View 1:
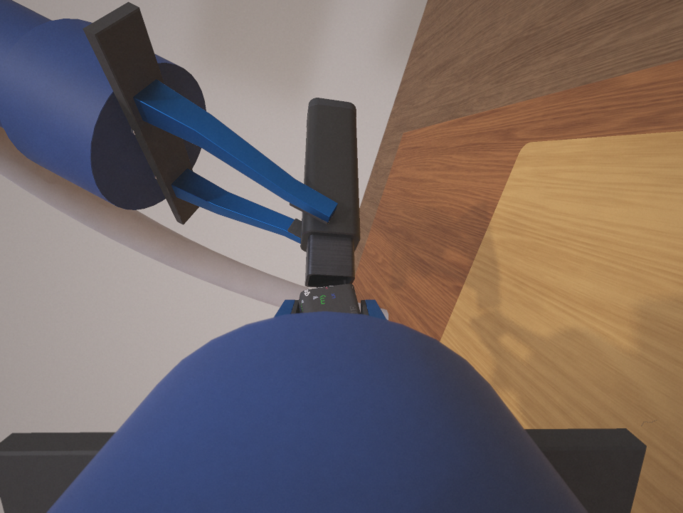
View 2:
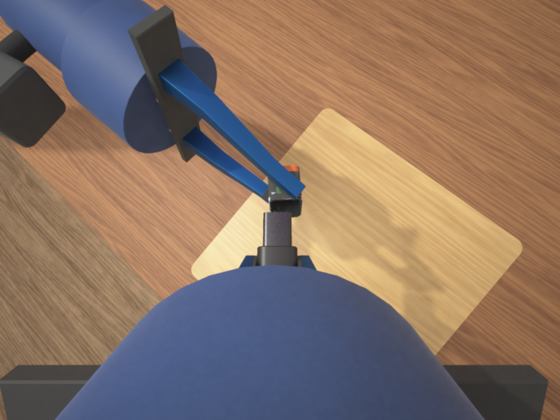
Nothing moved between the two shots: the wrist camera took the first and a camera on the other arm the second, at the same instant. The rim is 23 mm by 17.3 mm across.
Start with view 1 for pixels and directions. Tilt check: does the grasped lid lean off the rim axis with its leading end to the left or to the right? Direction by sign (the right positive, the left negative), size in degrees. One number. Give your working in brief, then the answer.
Leading end at [325, 294]
10 mm back along its center line: [329, 313]
If it were straight, that would be at [325, 314]
The difference has a component of 4.3 px to the right
At about 2.07 px/mm, that's 4.3 / 2.07 = 2.1 mm
Its back end leans asin(2.1 / 10) = 12° that way, so its leading end points to the left
Answer: -12
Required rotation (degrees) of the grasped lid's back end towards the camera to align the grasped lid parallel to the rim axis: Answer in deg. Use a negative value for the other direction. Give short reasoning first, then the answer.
If it were straight, the grasped lid would be seen about 70° from end-on
It's seen about 70° from end-on
Its back end leans 70 - 70 = 0°
Answer: 0
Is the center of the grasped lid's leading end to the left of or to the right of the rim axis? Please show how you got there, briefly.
Leading end at [325, 294], rim at [329, 282]
Gap along the axis ≈ 4.6 mm
Pushed straight on, it lands at [325, 285]
Its miss has a component of 3.8 px to the left
Scale that way ≈ 2.02 px/mm
Offset = 3.8 / 2.02 = 1.9 mm
Answer: left
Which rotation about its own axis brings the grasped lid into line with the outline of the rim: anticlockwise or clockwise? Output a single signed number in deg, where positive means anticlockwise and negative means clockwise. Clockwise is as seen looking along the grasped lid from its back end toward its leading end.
1
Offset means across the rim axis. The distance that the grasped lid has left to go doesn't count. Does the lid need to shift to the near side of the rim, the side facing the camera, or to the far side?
near
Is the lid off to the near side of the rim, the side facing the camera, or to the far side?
far
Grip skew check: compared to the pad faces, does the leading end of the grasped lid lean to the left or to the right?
left
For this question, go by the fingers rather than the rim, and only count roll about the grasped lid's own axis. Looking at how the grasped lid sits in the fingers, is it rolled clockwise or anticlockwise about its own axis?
clockwise
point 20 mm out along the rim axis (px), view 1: [328, 322]
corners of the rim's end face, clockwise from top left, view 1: [307, 273], [356, 276], [349, 289], [304, 287]
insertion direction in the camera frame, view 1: [-0.01, -0.90, 0.44]
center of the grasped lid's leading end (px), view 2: [285, 209]
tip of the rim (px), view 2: [277, 216]
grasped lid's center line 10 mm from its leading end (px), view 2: [284, 195]
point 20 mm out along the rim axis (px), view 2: [277, 187]
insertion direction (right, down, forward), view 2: [0.00, 0.96, -0.27]
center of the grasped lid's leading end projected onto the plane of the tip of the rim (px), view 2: [285, 216]
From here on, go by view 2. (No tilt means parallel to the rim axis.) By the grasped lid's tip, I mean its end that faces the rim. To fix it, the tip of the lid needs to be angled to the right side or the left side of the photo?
It needs to be angled to the left side.
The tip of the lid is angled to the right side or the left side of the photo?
It is angled to the right side.
